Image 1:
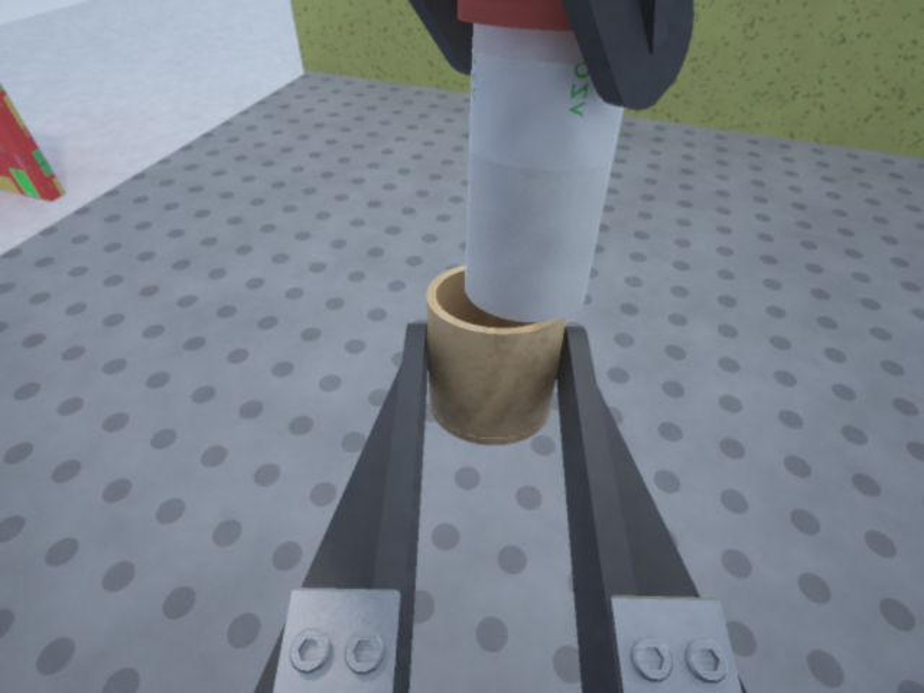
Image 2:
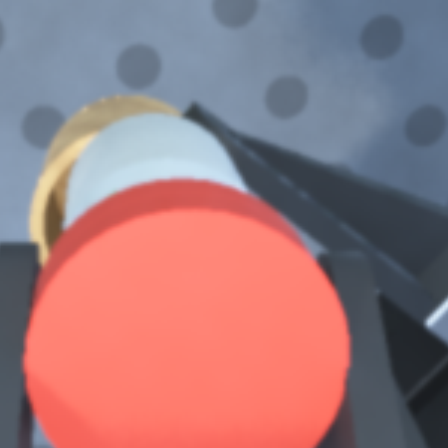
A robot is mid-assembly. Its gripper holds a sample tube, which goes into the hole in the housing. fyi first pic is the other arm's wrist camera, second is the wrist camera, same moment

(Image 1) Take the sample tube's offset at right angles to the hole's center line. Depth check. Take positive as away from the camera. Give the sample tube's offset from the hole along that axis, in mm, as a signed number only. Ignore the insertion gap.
+1
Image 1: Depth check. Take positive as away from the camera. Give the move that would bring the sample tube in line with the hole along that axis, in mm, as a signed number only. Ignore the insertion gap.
-1
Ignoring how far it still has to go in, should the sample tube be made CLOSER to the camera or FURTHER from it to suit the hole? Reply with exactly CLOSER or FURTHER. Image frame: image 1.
CLOSER
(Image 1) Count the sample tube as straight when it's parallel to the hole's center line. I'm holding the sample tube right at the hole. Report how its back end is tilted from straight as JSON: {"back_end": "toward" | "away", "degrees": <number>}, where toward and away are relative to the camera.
{"back_end": "toward", "degrees": 2}
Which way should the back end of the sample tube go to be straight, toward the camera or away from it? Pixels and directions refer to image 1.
Away from the camera, by 2°.
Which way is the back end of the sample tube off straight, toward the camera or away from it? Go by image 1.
Toward the camera, by 2°.
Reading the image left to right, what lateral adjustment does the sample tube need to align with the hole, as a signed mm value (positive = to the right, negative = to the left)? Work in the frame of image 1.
-6 mm
